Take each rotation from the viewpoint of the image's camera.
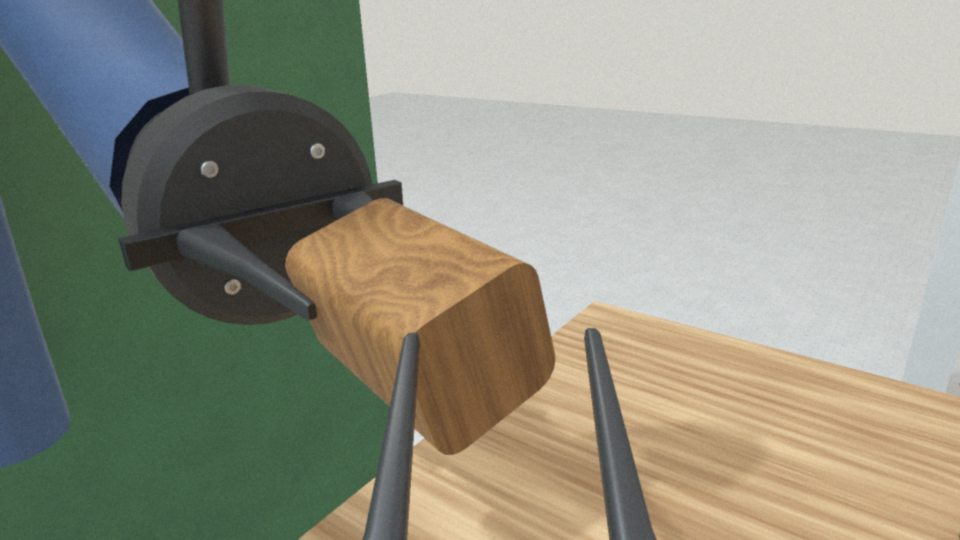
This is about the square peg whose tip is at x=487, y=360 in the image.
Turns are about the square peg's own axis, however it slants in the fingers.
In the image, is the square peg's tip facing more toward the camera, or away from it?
toward
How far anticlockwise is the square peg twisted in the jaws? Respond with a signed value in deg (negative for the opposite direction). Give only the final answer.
+15.2
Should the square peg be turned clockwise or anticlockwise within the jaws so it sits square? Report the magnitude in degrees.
clockwise, 15.2°
